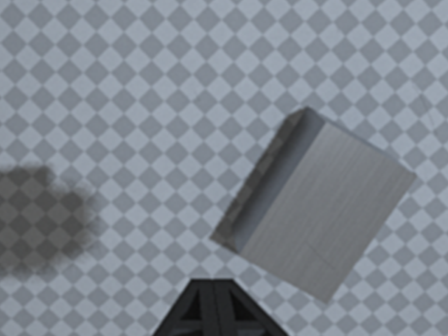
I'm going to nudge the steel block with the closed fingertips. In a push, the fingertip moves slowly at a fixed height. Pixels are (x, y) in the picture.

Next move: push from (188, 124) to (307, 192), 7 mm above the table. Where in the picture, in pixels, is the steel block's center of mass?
(317, 202)

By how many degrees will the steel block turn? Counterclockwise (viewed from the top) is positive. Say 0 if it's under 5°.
0
